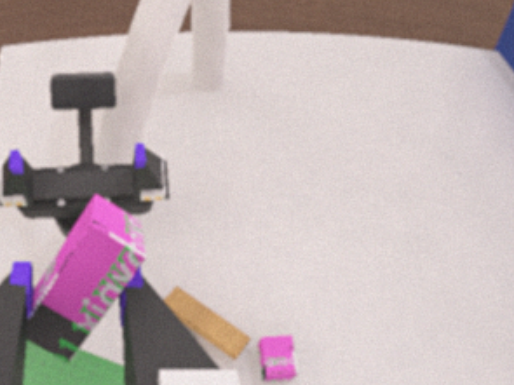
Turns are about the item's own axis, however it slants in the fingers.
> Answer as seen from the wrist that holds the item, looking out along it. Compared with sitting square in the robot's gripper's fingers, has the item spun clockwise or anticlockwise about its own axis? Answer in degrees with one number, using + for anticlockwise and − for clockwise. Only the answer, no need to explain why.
-30
